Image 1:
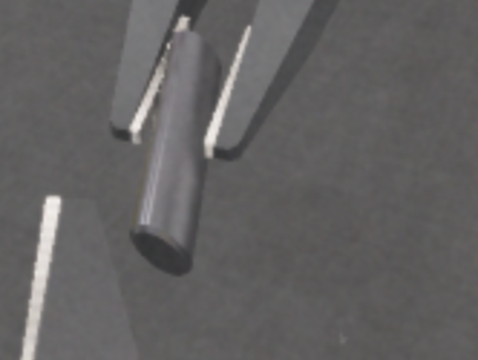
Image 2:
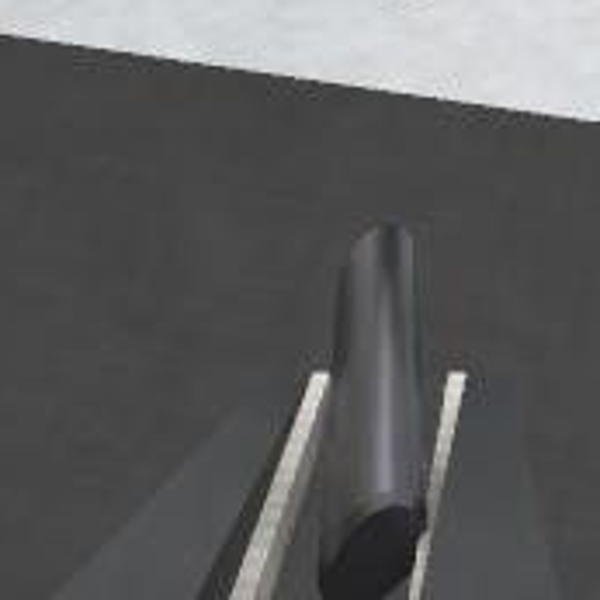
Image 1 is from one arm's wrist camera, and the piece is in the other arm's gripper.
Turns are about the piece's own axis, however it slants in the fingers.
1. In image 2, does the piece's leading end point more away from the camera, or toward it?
away
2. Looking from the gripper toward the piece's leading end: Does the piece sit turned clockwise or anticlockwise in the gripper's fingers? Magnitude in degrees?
29 deg clockwise
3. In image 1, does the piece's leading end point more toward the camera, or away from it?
toward
